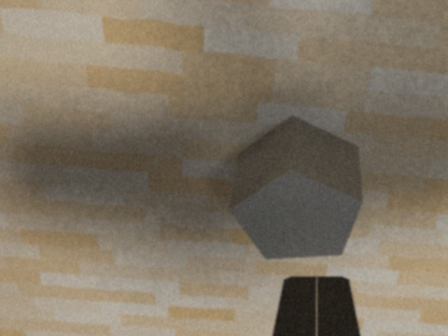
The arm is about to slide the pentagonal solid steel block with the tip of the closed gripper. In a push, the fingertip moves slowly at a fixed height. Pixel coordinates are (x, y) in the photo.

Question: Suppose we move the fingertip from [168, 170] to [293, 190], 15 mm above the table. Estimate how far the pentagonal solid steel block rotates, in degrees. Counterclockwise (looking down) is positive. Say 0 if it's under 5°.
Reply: 0
